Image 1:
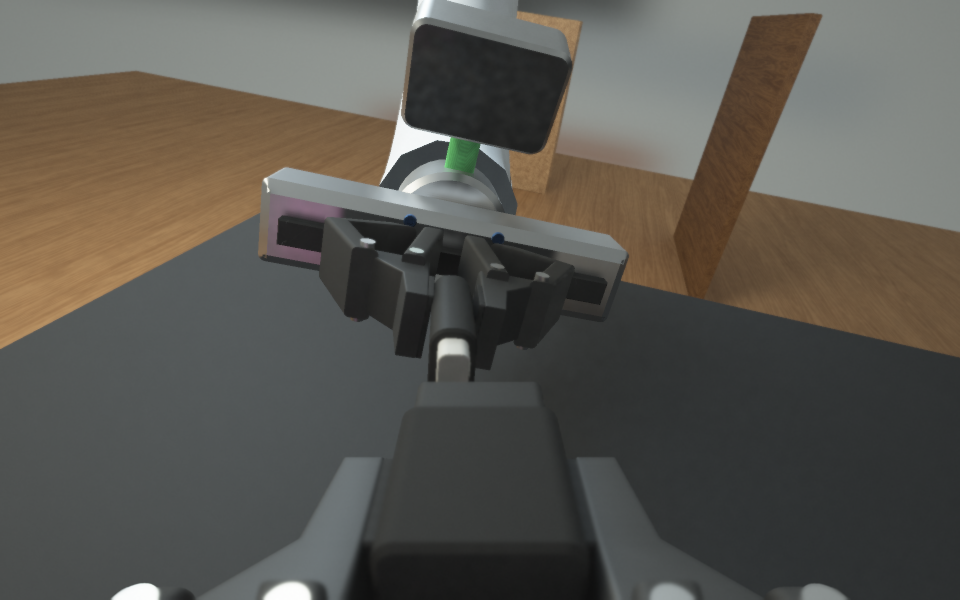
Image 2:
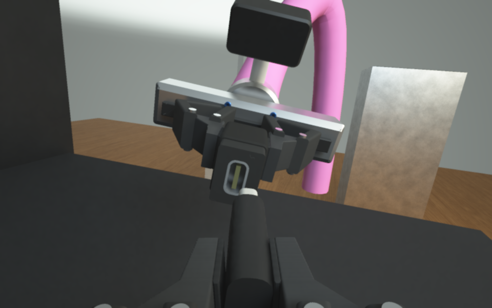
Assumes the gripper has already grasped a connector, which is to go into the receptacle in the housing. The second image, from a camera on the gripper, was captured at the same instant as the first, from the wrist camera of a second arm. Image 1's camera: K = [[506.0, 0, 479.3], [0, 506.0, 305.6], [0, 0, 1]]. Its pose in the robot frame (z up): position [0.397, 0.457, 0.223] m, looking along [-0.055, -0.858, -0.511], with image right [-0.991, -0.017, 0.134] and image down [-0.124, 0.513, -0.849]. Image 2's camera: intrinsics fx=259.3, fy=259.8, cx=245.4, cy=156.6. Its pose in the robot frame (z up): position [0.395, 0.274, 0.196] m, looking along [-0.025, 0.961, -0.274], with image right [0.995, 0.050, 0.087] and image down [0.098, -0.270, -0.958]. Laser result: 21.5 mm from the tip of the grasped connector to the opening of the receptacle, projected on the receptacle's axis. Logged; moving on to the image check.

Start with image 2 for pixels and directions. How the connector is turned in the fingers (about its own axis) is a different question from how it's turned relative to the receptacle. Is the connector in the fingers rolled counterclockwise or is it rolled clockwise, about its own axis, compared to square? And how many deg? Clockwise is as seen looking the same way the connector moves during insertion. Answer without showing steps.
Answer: 8 deg clockwise

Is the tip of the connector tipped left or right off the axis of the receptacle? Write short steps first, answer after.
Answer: Tip at x=246, y=205
30 mm back along its center line: x=246, y=263
If it were straight, that would be at x=240, y=262
The difference has a component of 6.6 px right
At about 3.42 px/mm, that's 6.6 / 3.42 = 1.9 mm
Its rear end leans asin(1.9 / 30) = 4° that way, so its tip points left
Answer: Left

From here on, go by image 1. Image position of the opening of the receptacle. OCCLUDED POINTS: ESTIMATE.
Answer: x=479, y=450

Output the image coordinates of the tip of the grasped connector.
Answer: x=452, y=384

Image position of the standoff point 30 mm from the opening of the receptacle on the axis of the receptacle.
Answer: x=479, y=368

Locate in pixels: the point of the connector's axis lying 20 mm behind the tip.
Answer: x=451, y=342

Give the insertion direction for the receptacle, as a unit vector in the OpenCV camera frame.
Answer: [0.00, 0.40, -0.92]

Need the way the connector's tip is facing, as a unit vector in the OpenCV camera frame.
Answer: [0.06, 0.41, -0.91]

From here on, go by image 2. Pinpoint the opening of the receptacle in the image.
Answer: x=235, y=178

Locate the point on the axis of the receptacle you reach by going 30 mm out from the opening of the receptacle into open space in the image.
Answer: x=228, y=216

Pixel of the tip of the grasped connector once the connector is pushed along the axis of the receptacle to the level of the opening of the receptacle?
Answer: x=248, y=179

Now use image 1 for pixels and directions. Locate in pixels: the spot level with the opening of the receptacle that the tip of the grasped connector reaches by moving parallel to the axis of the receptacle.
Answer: x=446, y=447
